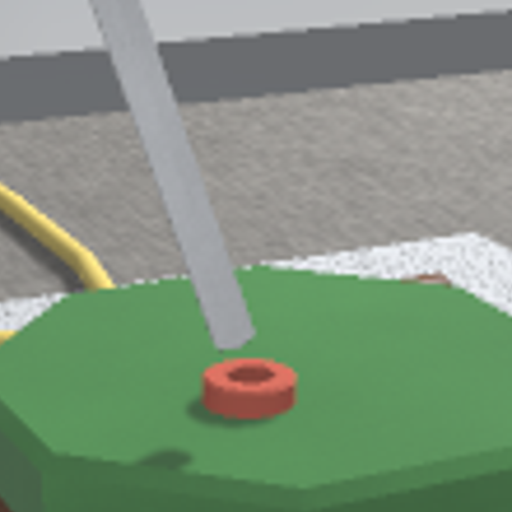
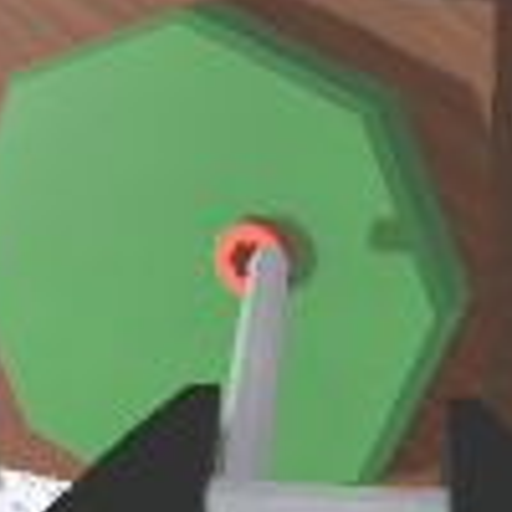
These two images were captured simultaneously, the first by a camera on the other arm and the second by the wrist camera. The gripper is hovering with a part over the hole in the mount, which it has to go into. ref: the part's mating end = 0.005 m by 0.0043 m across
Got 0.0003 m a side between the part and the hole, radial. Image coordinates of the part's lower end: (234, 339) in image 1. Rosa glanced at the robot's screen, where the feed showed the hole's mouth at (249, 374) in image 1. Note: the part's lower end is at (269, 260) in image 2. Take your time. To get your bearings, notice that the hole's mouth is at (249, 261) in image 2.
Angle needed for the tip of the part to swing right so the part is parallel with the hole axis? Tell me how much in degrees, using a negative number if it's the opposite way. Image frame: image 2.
19
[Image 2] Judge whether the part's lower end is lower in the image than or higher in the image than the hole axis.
higher
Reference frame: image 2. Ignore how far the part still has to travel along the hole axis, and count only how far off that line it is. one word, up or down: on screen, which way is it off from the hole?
up
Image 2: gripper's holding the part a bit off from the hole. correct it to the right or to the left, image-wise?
to the left
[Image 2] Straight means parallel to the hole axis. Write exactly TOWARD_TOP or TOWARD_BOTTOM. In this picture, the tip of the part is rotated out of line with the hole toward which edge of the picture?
TOWARD_TOP
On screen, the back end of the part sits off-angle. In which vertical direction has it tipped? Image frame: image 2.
Down
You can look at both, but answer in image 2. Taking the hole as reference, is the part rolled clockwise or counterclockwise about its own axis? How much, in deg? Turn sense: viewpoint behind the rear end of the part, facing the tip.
Hard to tell from this view: probably between 26° clockwise and 8° counterclockwise. I'd look again from closer, or from another side.
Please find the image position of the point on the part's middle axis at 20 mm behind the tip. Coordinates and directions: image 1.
(177, 177)
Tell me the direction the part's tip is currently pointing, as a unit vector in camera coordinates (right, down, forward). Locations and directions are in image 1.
[0.29, 0.78, 0.56]
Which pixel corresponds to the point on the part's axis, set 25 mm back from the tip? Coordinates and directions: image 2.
(256, 351)
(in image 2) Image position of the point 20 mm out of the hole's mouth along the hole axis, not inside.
(184, 311)
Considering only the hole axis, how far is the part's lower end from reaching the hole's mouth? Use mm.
6 mm
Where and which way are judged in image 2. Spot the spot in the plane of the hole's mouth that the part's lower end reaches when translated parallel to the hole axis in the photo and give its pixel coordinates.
(288, 245)
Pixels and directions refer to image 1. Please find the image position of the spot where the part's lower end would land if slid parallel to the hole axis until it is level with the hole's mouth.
(234, 394)
